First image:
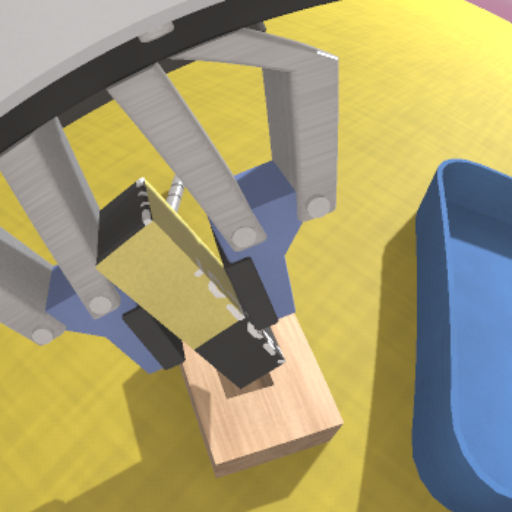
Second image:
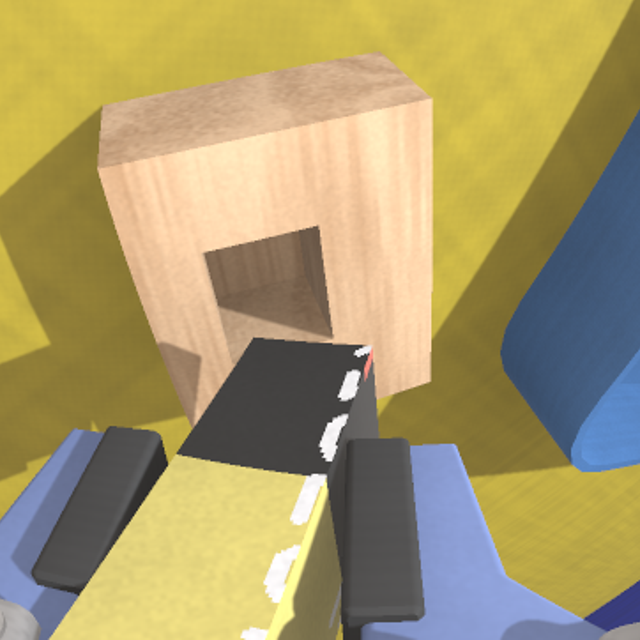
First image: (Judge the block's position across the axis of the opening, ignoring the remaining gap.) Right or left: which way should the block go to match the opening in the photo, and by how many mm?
Left, 4 mm

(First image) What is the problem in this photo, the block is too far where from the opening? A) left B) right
B

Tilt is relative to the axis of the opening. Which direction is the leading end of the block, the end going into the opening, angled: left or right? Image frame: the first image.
right

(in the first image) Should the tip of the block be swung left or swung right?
It should be swung left.

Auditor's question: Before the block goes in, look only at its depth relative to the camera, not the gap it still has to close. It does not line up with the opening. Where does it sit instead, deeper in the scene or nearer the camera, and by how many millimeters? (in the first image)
Nearer the camera, 4 mm

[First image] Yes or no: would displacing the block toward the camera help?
No
